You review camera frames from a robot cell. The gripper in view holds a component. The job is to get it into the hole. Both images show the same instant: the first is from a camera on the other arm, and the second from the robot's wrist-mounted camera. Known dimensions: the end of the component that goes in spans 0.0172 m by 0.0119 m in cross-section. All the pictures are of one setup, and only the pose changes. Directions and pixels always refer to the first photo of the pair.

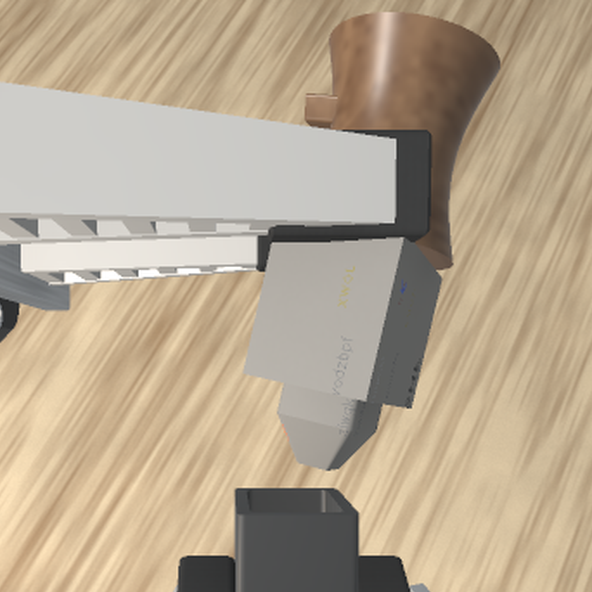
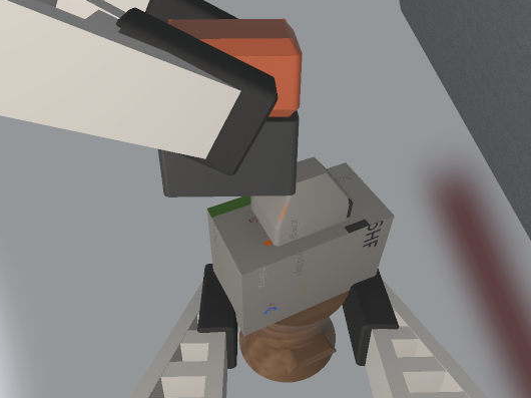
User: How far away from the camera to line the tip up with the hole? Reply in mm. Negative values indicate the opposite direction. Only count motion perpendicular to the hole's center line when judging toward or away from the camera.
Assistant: -13.8
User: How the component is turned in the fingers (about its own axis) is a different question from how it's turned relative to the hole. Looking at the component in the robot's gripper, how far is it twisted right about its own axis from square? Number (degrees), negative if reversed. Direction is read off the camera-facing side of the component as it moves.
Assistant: -24
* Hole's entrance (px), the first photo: [291, 500]

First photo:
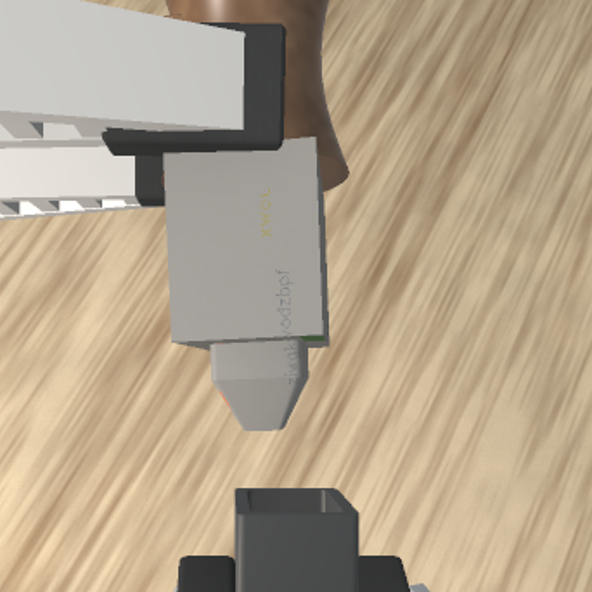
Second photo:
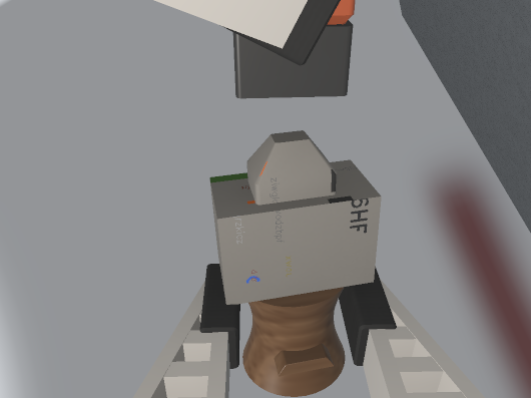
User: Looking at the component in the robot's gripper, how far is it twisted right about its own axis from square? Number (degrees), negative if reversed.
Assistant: -9
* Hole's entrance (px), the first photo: [291, 500]

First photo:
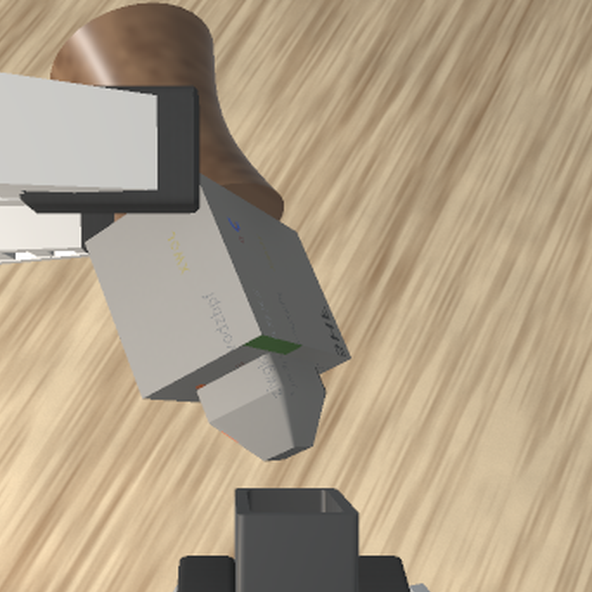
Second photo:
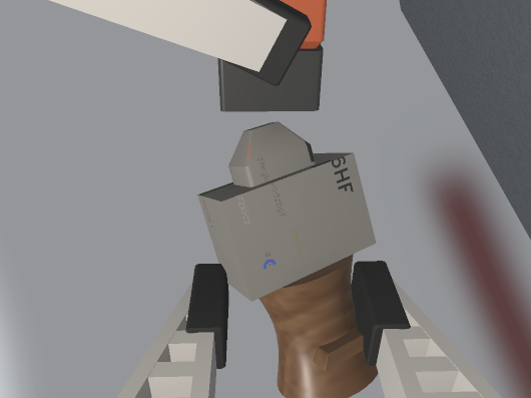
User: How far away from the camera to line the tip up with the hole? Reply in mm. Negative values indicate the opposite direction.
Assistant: 1.8
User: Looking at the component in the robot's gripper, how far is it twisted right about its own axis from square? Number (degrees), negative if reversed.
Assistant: -23
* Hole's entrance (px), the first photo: [291, 500]
